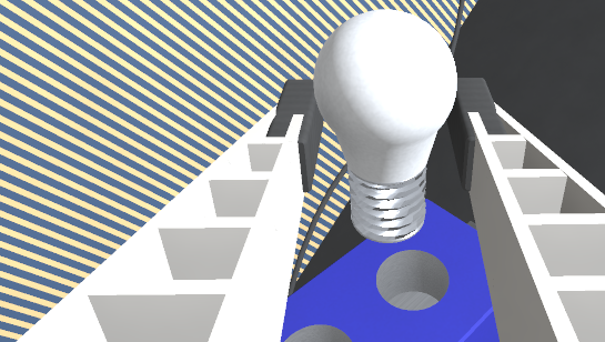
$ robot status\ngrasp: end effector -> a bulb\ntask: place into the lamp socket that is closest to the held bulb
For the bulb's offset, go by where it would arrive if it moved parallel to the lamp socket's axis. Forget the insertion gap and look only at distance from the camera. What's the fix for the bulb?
Move it away from the camera.
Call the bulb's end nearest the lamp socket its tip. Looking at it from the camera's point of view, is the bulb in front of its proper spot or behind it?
front
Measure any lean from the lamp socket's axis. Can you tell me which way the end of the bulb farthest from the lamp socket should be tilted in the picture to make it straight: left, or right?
Left
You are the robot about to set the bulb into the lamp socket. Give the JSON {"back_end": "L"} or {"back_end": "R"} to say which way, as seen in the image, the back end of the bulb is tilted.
{"back_end": "R"}
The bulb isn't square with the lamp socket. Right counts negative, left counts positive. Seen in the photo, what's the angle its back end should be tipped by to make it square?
2°
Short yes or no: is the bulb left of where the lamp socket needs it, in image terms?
Yes
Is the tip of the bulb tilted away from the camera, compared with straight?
No
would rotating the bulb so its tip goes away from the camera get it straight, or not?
yes
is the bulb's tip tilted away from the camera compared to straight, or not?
no
